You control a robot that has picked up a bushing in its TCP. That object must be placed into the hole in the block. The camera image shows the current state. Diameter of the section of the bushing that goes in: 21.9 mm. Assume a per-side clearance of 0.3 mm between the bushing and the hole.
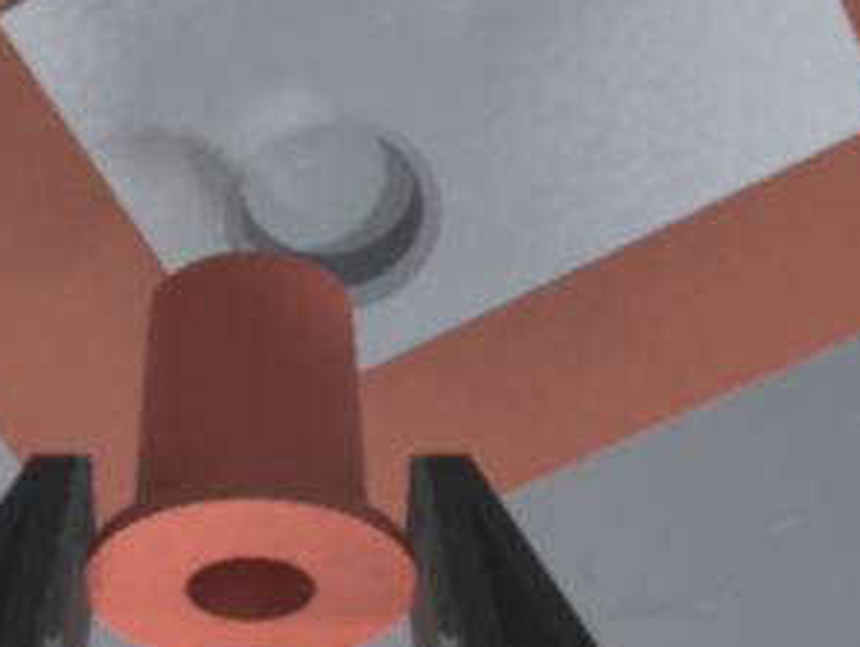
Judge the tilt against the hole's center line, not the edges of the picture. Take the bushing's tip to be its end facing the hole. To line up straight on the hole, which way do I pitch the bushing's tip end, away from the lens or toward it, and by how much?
Away from the lens, 20.1°

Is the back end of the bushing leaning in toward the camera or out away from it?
away

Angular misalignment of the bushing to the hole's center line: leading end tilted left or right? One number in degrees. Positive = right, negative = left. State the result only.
1.4

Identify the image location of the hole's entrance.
(333, 216)

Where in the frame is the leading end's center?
(250, 318)

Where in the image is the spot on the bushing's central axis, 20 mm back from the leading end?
(250, 486)

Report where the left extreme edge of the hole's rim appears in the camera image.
(240, 222)

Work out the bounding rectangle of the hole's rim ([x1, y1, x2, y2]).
[241, 132, 425, 297]

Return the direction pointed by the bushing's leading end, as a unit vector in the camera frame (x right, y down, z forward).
[0.00, -0.66, 0.75]

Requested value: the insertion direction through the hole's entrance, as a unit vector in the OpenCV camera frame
[0.00, -0.36, 0.93]

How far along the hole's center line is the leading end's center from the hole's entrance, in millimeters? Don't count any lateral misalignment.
21.1 mm

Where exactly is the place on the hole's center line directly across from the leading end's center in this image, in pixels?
(344, 308)

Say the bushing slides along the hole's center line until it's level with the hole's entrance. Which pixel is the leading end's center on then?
(250, 226)
